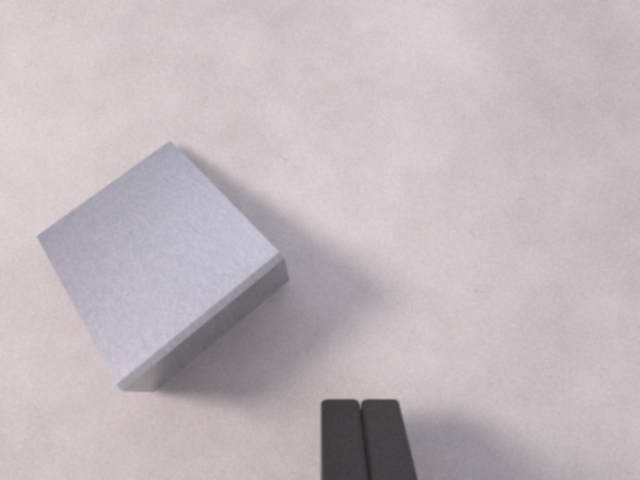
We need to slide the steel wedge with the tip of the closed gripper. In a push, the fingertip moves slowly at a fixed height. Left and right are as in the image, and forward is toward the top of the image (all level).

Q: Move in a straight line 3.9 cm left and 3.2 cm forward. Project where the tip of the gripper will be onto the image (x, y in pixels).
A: [205, 299]

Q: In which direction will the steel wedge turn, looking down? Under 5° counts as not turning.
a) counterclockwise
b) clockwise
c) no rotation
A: c
